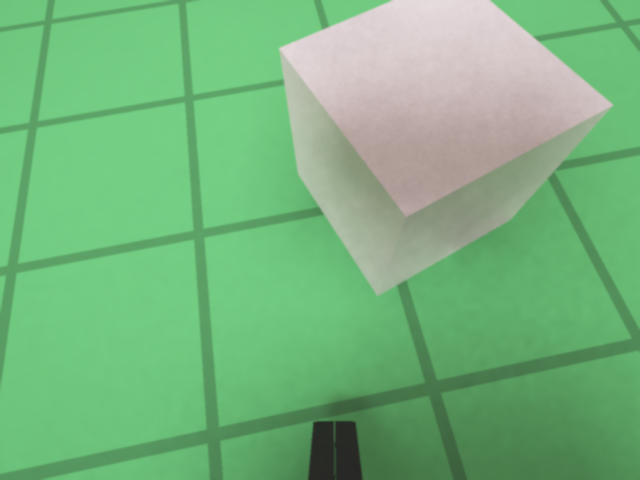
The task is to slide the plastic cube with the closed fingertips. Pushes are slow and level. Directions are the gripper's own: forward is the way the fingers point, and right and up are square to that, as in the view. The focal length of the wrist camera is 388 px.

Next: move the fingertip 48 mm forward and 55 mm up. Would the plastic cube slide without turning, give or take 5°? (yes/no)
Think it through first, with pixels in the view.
The push goes from (334, 435) to (331, 159).
In the view, it goes mostly up.
The center of mass is at (414, 148). Projected to the push's height, it's at (404, 181).
The push's line passes left of the center of mass.
Pushing up, left of the center of mass, turns it clockwise.
Answer: no
